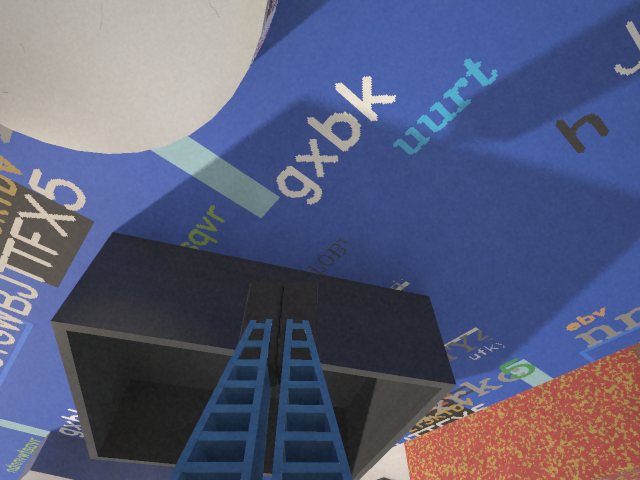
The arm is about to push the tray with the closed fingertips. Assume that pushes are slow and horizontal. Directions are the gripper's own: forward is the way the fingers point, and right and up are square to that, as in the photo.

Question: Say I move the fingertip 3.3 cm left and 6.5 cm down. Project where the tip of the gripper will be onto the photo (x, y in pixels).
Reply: (217, 391)

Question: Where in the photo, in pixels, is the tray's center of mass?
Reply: (256, 367)

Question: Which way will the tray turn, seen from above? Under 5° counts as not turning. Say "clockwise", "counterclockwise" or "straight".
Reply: counterclockwise

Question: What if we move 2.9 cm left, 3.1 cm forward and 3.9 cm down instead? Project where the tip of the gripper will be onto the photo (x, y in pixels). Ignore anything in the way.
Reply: (229, 299)

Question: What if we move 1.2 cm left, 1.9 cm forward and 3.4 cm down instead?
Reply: (263, 314)

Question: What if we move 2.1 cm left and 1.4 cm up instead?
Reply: (215, 263)

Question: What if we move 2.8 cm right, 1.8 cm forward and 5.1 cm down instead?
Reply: (352, 339)

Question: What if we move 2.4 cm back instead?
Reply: (278, 357)

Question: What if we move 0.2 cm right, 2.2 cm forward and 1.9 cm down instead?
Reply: (294, 284)
